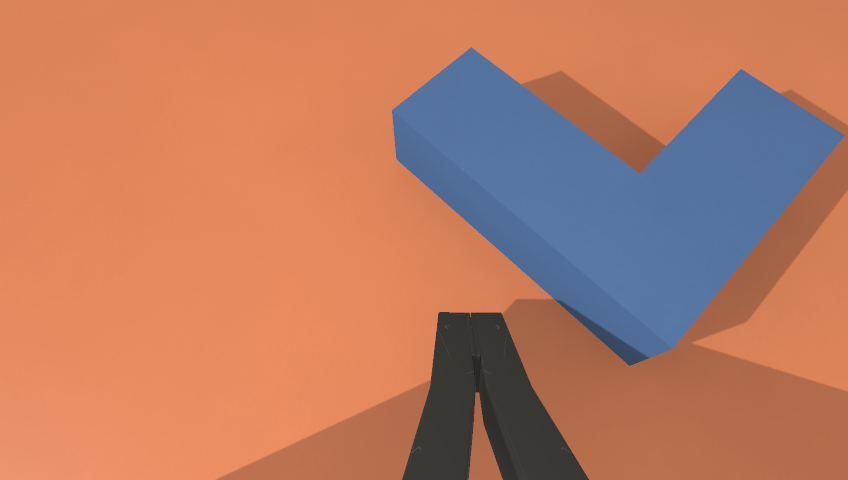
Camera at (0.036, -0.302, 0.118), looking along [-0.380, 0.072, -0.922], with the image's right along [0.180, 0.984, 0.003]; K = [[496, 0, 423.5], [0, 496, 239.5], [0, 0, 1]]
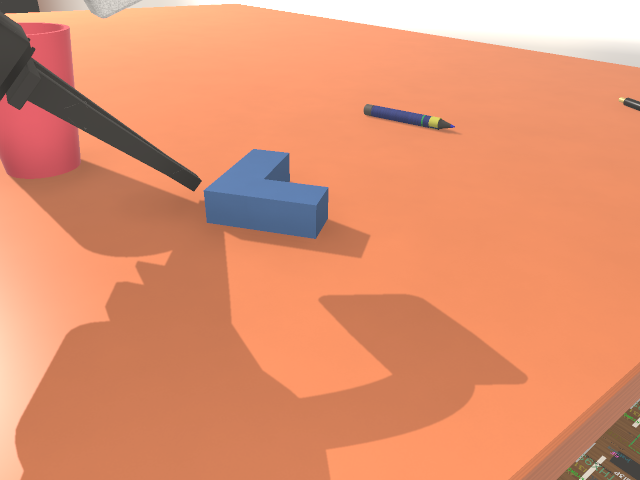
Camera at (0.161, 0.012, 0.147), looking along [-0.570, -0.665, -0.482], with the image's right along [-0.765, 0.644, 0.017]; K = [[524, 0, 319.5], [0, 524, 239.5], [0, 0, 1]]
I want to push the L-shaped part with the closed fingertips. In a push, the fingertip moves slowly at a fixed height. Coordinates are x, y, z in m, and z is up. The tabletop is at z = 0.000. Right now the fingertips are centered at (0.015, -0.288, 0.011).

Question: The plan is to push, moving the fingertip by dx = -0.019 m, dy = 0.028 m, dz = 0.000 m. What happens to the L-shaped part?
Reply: It slides along with almost no turn.

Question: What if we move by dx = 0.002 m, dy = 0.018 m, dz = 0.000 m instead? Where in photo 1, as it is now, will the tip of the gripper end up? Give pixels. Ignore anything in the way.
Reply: (549, 324)

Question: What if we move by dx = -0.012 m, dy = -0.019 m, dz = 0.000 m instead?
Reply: (374, 292)

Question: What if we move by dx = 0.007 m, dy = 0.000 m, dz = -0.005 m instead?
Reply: (473, 364)

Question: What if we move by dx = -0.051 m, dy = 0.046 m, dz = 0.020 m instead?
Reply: (628, 54)
